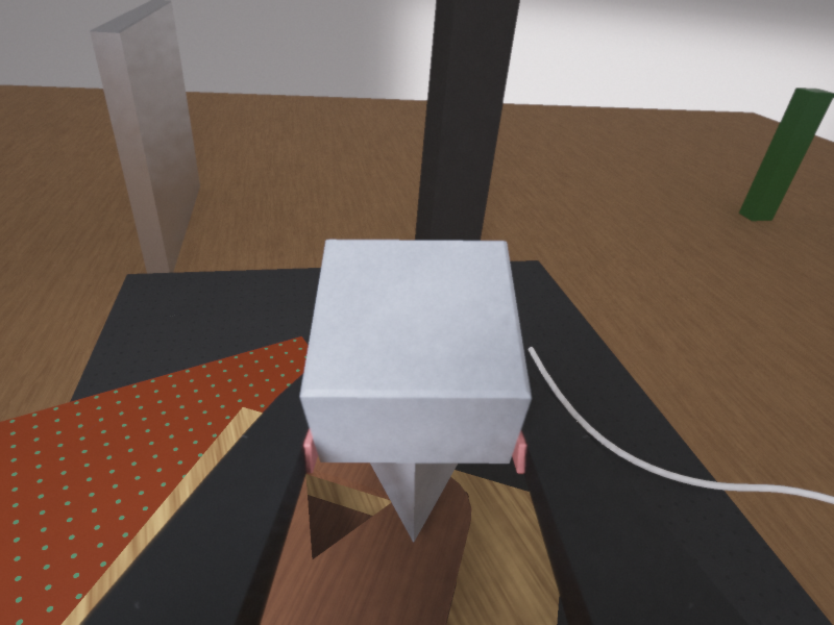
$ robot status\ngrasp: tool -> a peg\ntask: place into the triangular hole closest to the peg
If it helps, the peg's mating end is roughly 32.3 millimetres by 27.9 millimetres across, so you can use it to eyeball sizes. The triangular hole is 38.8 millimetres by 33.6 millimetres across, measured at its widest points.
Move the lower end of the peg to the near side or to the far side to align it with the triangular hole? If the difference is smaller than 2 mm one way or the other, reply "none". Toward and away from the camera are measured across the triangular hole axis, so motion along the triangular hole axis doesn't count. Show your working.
Lower end at (413, 489), triangular hole at (339, 505)
Gap along the axis ≈ 9.5 mm
Pushed straight in, it lands at (411, 505)
Its miss has a component of 2.5 px to the far side
Scale that way ≈ 2.36 px/mm
Offset = 2.5 / 2.36 = 1.1 mm
Final answer: none
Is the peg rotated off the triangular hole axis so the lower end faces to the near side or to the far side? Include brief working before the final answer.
Lower end at (413, 489)
50 mm back along its center line: (414, 421)
If it were straight, that would be at (426, 385)
The difference has a component of 32.1 px to the near side
At about 2.38 px/mm, that's 32.1 / 2.38 = 13.5 mm
Its upper end leans asin(13.5 / 50) = 16° that way, so its lower end points to the far side
Final answer: far side
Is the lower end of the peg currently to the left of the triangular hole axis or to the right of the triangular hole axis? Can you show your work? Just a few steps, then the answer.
Lower end at (413, 489), triangular hole at (339, 505)
Gap along the axis ≈ 9.5 mm
Pushed straight in, it lands at (411, 505)
Its miss has a component of 72.0 px right
Scale that way ≈ 2.73 px/mm
Offset = 72.0 / 2.73 = 26.4 mm
Final answer: right
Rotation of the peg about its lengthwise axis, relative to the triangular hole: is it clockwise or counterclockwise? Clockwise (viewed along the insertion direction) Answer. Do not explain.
counterclockwise
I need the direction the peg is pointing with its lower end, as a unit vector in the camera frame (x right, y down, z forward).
[-0.01, 0.64, 0.77]
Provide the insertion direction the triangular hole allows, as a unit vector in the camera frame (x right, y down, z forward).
[-0.08, 0.82, 0.56]
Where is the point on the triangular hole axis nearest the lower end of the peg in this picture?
(339, 488)
